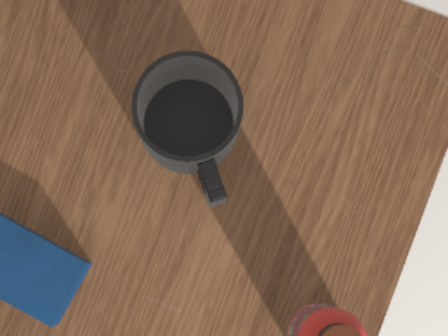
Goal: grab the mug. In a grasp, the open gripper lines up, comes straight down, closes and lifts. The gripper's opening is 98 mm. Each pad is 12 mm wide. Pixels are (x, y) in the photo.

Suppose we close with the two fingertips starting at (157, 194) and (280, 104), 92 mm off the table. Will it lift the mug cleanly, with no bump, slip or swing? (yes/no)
no
